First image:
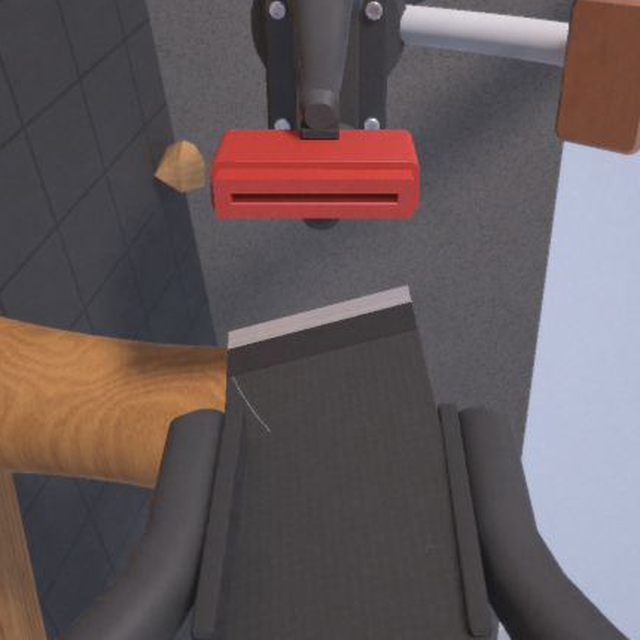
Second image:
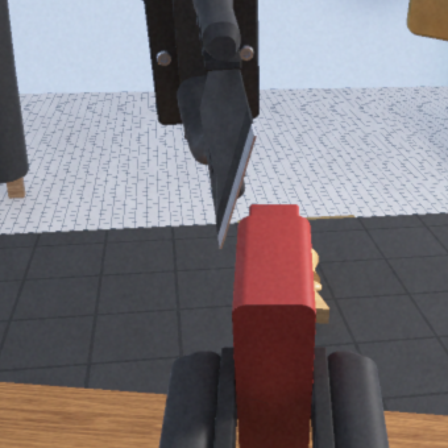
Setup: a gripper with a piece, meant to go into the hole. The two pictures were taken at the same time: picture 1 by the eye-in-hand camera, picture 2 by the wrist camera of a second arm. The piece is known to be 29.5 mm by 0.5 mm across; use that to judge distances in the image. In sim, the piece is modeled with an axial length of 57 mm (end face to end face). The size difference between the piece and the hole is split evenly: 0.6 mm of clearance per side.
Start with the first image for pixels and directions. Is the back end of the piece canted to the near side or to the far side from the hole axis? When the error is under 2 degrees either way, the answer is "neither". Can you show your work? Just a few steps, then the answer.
If it were straight, the piece would be seen about 32° from end-on
It's seen about 41° from end-on
Its back end leans 41 - 32 = 9° to the far side, so its leading end points to the near side
Final answer: far side
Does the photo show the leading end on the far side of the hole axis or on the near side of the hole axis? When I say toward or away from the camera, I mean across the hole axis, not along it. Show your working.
The first image: leading end at (317, 310), hole at (314, 198)
The second image: leading end at (236, 196), hole at (274, 291)
Let g be the gap along the axis, d the offset away from the first image's camera, and s the offset to the right in the first image
s ≈ 1.8 mm
In the first image it looks 17.5 mm out along the axis: 0.4 g + 0.92 d - 0.01 s = 17.5
In the second image it looks 19.2 mm out along the axis: 0.68 g - 0.05 d + 0.73 s = 19.2
Solving: g = 26.8 mm, d = 7.4 mm
Final answer: far side
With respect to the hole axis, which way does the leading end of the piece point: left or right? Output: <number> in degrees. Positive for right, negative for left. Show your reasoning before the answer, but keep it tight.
Leading end at (317, 310)
50 mm back along its center line: (343, 614)
If it were straight, that would be at (304, 569)
The difference has a component of 43.1 px right
At about 9.6 px/mm, that's 43.1 / 9.6 = 4.5 mm
Its back end leans asin(4.5 / 50) = 5° that way, so its leading end points left
Final answer: -5
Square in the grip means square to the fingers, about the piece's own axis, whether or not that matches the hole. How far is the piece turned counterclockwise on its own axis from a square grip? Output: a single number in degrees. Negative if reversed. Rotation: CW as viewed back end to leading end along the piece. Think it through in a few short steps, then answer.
Across its leading end, its midline runs from (233, 331) to (403, 287)
Square in the fingers, that would run from (228, 314) to (405, 305)
So it's rolled about 15° counterclockwise
Final answer: +15
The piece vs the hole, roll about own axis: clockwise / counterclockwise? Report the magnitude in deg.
16 degrees counterclockwise
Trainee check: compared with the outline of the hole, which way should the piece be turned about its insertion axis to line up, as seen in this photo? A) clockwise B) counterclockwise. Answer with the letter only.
A
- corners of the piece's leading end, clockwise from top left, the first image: (233, 330), (402, 286), (403, 288), (234, 333)
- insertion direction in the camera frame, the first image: [-0.02, -0.47, 0.88]
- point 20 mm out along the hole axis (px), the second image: (274, 221)
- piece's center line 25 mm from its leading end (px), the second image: (224, 127)
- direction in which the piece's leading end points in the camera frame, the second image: [0.16, 0.67, -0.72]
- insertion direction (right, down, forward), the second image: [0.00, 0.62, -0.78]
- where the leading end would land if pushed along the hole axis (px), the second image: (230, 286)
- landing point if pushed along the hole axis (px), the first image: (321, 235)
